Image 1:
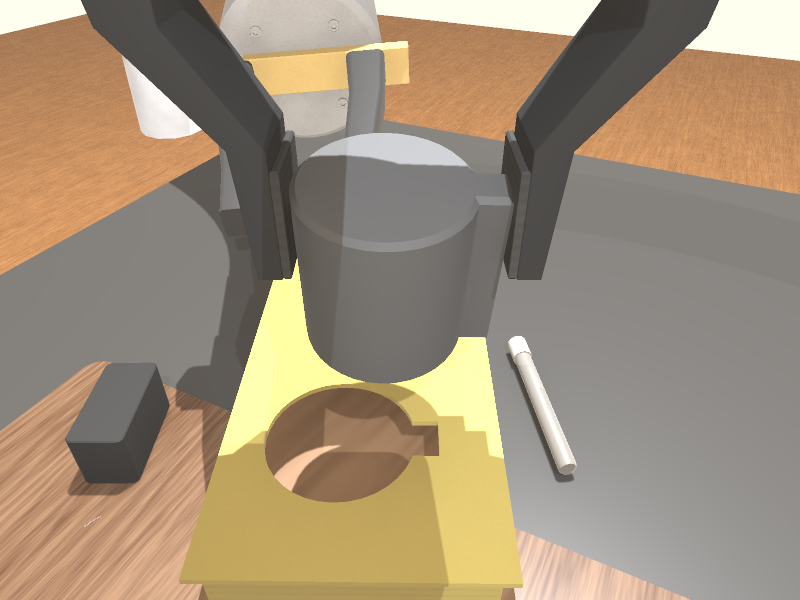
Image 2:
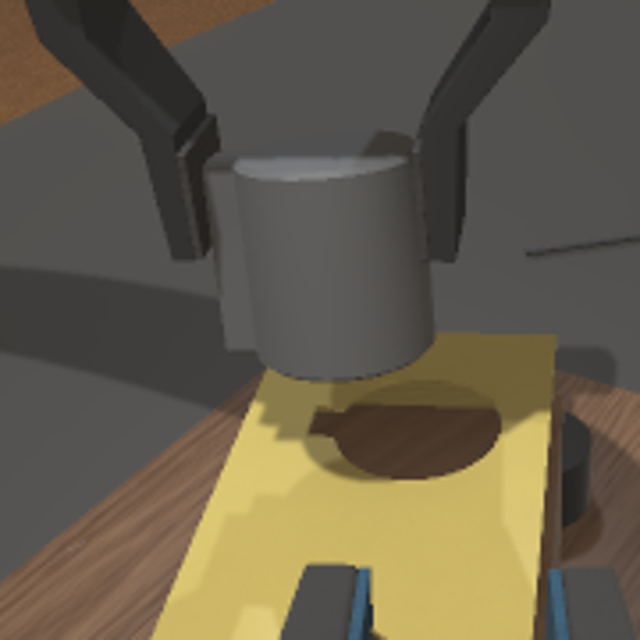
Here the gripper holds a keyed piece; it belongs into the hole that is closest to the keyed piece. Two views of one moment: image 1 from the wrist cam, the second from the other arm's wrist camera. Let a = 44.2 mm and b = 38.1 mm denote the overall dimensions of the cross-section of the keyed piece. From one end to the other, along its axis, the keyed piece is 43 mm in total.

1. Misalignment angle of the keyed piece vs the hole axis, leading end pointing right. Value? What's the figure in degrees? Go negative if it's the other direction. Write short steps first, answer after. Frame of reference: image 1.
Leading end at (383, 323)
30 mm back along its center line: (384, 231)
If it were straight, that would be at (381, 217)
The difference has a component of 1.6 px right
At about 4.61 px/mm, that's 1.6 / 4.61 = 0.3 mm
Its tail end leans asin(0.3 / 30) = 1° that way, so its leading end points left
Answer: -1

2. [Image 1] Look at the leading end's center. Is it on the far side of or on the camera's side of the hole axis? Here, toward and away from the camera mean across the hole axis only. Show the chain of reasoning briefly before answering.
Image 1: leading end at (383, 323), hole at (340, 437)
Image 2: leading end at (346, 346), hole at (417, 424)
Let g be the gap along the axis, d the offset away from image 1's camera, and s the offset to the right in image 1
s ≈ 12.6 mm
In image 1 it looks 26.5 mm out along the axis: 0.65 g + 0.76 d - 0.04 s = 26.5
In image 2 it looks 17.9 mm out along the axis: 0.79 g - 0.61 d + 0.06 s = 17.9
Solving: g = 29.6 mm, d = 10.2 mm
Answer: Far side

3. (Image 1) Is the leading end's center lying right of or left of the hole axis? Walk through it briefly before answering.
Leading end at (383, 323), hole at (340, 437)
Gap along the axis ≈ 29.7 mm
Pushed straight in, it lands at (385, 406)
Its miss has a component of 46.6 px right
Scale that way ≈ 3.69 px/mm
Offset = 46.6 / 3.69 = 12.6 mm
Answer: Right

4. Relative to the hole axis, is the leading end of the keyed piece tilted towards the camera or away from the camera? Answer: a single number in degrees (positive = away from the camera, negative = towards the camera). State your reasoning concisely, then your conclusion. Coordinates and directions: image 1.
If it were straight, the keyed piece would be seen about 51° from end-on
It's seen about 41° from end-on
Its tail end leans 51 - 41 = 10° towards the camera, so its leading end points away from the camera
Answer: 10
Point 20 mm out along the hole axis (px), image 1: (335, 383)
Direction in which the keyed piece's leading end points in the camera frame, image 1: [-0.03, 0.68, 0.73]
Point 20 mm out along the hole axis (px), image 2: (411, 354)
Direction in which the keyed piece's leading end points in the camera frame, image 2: [0.06, 0.94, 0.35]
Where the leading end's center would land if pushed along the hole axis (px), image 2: (360, 453)

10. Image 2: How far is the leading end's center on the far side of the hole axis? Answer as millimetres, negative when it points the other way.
-8.3

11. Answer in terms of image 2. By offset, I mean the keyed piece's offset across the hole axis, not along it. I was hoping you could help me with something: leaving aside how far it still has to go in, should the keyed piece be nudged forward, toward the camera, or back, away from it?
back
